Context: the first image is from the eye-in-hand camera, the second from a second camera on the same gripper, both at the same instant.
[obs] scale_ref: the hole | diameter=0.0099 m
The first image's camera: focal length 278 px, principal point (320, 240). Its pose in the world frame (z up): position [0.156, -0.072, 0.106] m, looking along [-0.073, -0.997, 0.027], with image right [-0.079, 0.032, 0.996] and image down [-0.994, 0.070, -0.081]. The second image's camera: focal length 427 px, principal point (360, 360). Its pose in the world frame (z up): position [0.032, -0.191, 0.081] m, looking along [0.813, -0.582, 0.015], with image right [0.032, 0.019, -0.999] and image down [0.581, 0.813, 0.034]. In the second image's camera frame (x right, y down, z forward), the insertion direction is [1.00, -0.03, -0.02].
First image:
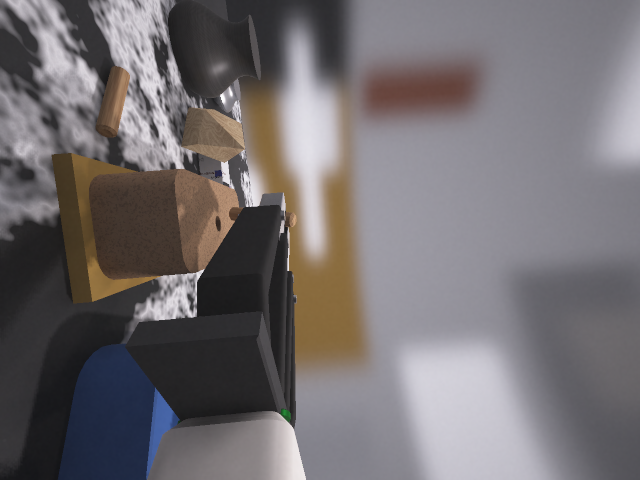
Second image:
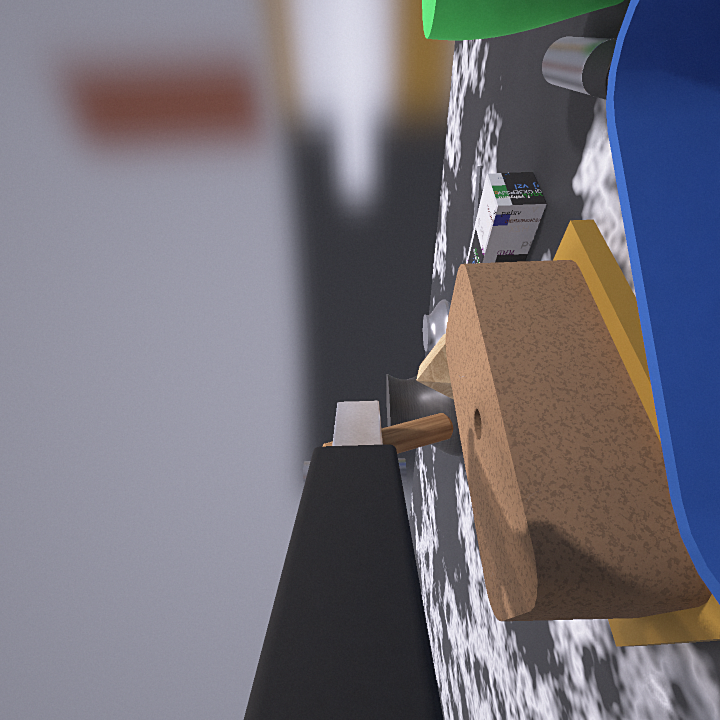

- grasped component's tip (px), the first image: (231, 213)
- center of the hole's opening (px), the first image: (218, 223)
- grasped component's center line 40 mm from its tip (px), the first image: (287, 219)
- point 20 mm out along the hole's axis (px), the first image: (249, 221)
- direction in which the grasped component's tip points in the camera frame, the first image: [-0.95, -0.12, 0.28]
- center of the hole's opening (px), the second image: (477, 424)
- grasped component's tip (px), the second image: (448, 424)
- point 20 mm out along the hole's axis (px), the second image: (415, 426)
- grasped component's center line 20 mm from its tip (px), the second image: (395, 439)
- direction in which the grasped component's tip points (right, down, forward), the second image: [0.93, -0.19, 0.31]
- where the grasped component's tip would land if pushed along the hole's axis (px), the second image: (472, 424)
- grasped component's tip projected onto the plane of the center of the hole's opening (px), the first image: (219, 214)
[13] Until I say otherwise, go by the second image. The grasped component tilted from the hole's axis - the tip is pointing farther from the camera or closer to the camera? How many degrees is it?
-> farther, 18 deg
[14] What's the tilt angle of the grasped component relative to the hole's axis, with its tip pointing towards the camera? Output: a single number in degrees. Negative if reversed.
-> -18
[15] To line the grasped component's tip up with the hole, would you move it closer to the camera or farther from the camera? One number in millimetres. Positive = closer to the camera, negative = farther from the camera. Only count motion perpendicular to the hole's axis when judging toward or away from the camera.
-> 6.5
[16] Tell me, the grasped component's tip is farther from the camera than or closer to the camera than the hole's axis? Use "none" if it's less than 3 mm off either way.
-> farther
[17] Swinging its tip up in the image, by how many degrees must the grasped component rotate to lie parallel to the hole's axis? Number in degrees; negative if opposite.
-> -12
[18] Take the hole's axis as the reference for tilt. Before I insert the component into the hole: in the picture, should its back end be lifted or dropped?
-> Lifted
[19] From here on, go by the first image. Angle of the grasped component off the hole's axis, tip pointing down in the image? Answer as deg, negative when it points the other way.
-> -9
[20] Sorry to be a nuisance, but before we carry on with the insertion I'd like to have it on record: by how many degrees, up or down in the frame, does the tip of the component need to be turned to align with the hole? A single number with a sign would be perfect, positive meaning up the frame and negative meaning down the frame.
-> -9°
